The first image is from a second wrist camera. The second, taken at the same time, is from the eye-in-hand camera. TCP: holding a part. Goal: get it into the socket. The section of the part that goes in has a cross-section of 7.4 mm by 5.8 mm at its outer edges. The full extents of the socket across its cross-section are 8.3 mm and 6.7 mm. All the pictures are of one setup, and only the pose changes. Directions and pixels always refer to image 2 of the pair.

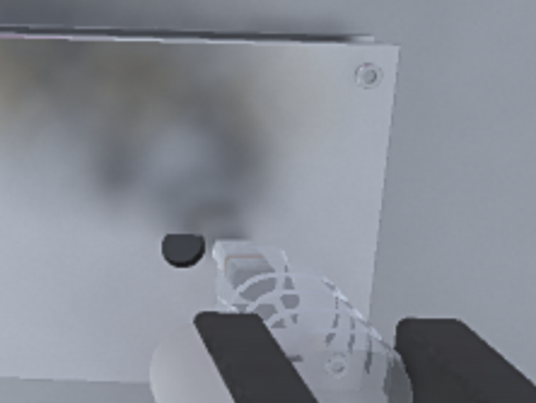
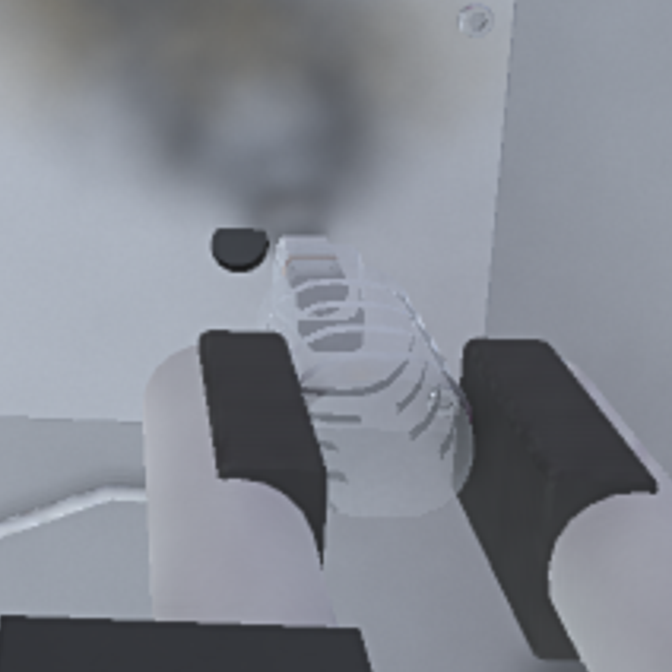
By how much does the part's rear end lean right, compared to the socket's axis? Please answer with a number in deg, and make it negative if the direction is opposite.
0.0

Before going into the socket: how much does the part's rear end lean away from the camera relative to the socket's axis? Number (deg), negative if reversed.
0.0
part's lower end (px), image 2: (303, 249)
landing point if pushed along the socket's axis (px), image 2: (301, 246)

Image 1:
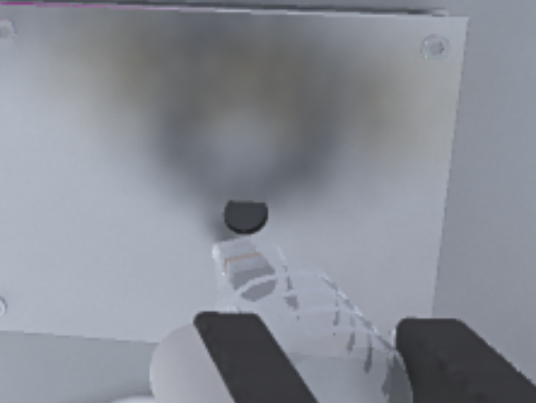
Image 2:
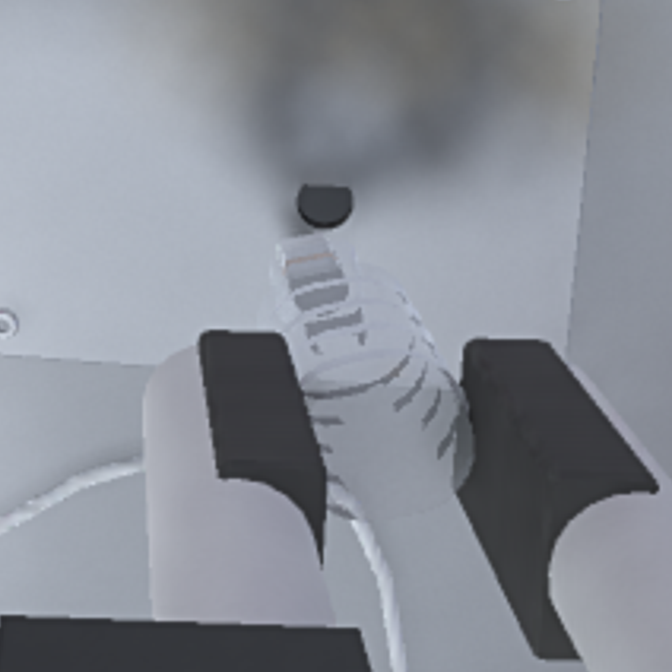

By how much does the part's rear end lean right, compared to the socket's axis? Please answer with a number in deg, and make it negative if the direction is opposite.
+7.5

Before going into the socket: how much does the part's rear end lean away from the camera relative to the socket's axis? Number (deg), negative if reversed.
+0.4
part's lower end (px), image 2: (303, 249)
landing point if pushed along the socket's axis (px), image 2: (303, 232)

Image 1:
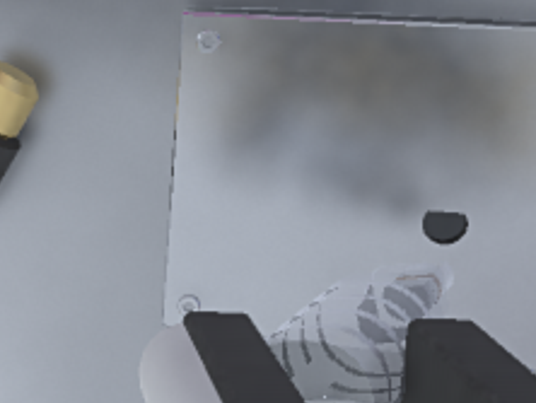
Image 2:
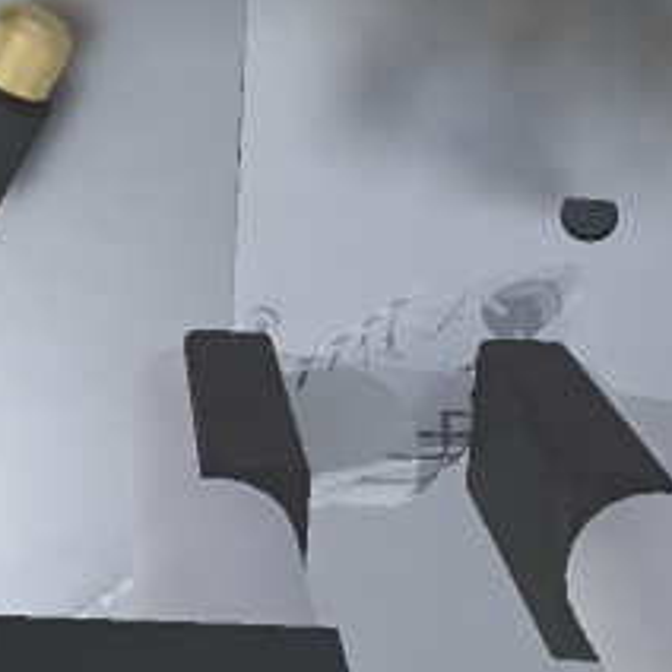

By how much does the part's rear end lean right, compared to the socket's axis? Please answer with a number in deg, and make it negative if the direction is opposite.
-19.1

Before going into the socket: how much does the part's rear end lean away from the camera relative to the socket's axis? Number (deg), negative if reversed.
-4.3
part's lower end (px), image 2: (556, 281)
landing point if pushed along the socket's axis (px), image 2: (552, 231)

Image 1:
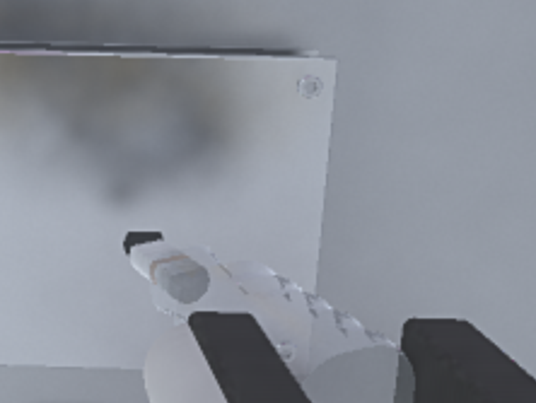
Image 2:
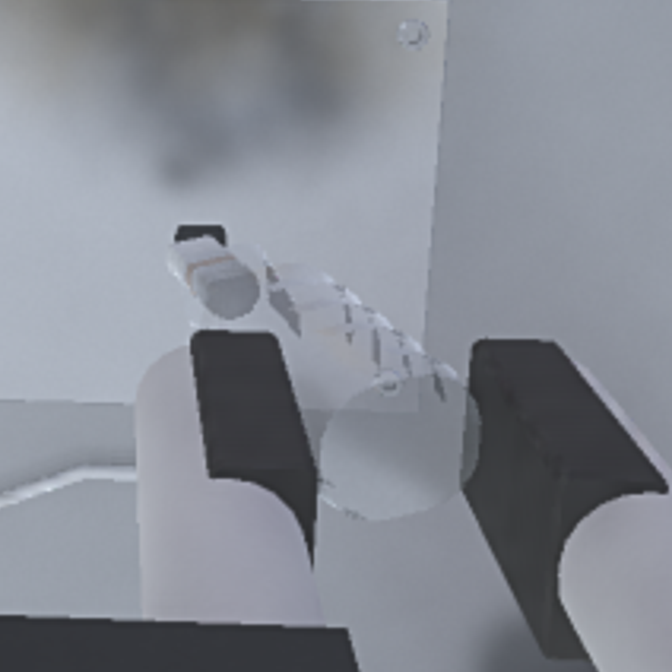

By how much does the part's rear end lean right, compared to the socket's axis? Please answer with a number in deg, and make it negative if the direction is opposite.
+15.1

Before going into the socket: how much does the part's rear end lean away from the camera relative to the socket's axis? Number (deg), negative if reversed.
+3.4
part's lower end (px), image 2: (190, 253)
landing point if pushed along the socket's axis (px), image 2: (182, 209)
